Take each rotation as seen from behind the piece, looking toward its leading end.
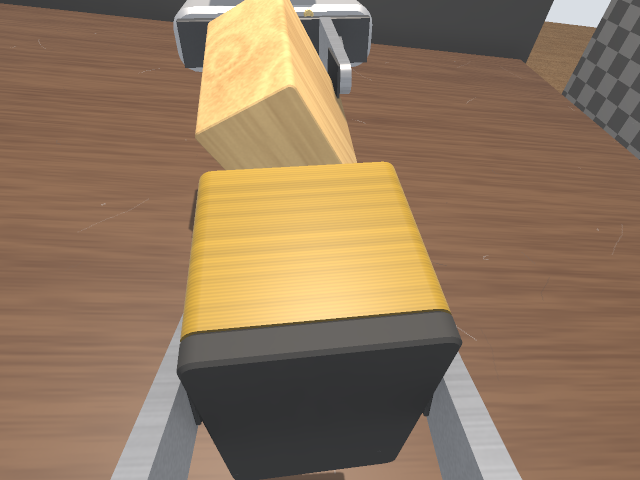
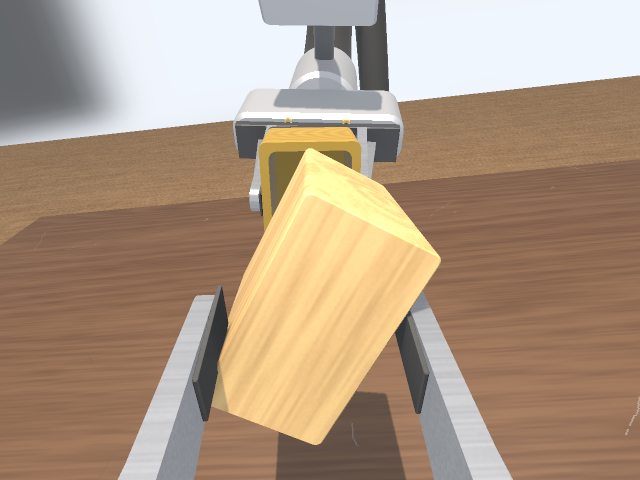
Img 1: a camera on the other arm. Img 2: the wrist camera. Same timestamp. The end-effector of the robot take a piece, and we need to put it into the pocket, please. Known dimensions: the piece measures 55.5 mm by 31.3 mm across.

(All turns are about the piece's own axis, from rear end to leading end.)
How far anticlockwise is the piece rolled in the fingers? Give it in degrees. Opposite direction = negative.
-28

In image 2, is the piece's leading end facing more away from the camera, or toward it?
away

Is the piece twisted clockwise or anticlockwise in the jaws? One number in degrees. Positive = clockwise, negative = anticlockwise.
28
